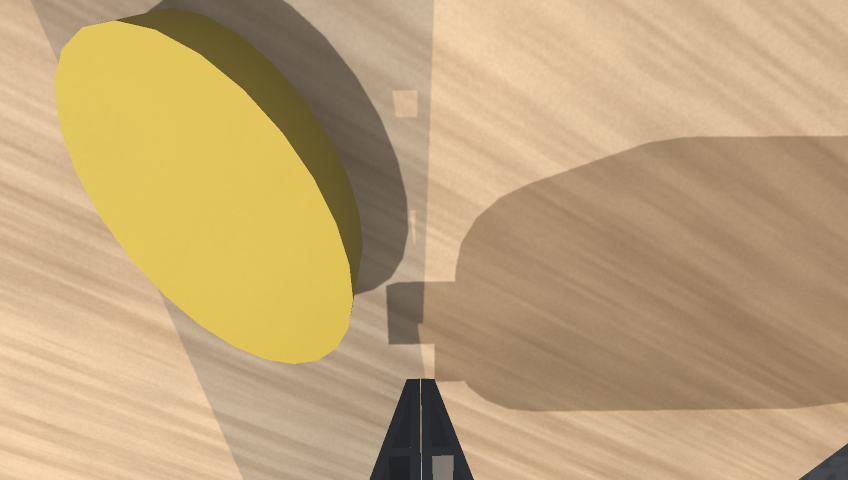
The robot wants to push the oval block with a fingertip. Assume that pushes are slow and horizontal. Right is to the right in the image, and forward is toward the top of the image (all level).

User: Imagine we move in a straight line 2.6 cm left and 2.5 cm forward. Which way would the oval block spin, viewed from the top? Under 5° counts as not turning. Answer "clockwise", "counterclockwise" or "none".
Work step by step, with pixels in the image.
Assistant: The push goes from (420, 403) to (291, 313).
In the image, it goes mostly left.
The center of mass is at (236, 196). Projected to the push's height, it's at (232, 203).
The push's line passes below the center of mass.
Pushing left, below the center of mass, turns it clockwise.
Answer: clockwise

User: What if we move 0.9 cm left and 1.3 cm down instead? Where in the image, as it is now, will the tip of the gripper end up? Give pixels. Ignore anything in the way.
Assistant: (384, 365)
